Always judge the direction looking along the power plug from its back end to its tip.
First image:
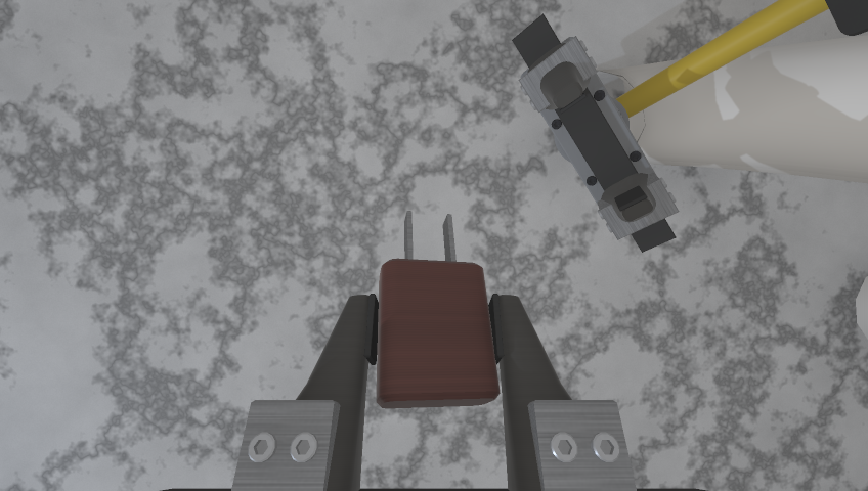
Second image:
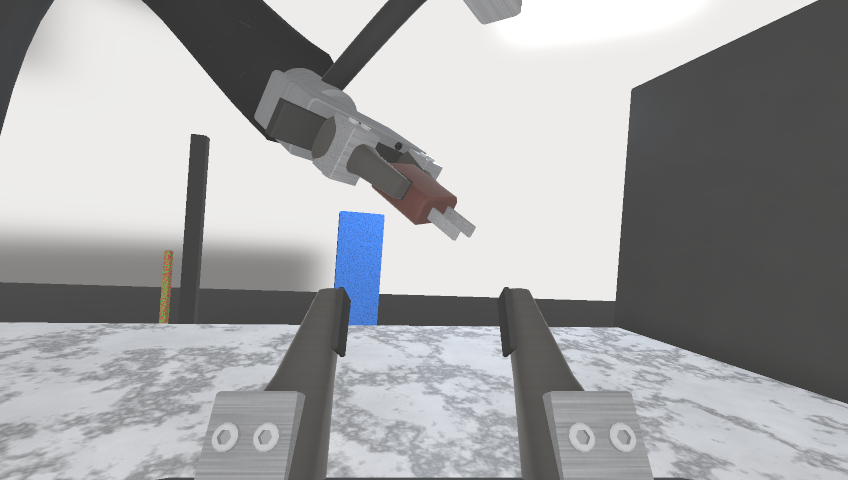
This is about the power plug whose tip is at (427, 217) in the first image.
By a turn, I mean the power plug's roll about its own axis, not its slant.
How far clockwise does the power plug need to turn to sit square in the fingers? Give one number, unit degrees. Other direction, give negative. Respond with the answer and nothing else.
-12.1

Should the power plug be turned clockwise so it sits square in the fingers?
No
